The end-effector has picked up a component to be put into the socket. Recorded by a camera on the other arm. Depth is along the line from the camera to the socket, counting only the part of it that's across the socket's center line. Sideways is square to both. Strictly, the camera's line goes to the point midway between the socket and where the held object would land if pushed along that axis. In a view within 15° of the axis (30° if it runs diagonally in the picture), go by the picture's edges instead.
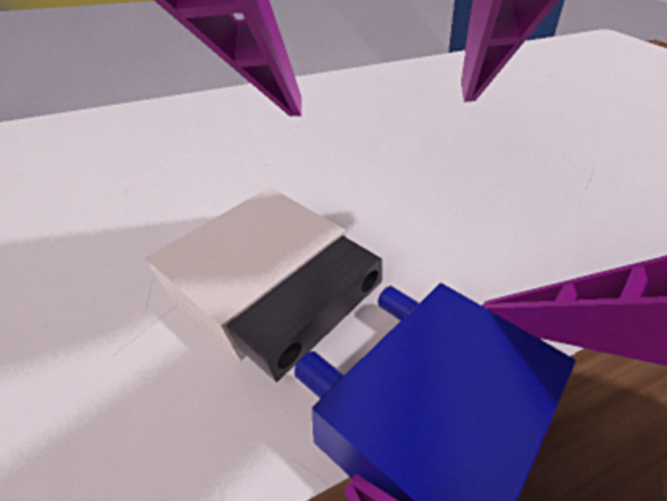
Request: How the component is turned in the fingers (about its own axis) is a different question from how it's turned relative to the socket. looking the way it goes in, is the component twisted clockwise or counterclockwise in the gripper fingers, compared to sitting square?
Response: clockwise

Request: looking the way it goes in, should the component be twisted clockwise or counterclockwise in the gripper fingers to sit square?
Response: counterclockwise

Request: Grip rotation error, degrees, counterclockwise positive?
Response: -9°

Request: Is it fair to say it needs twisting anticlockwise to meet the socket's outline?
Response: Yes
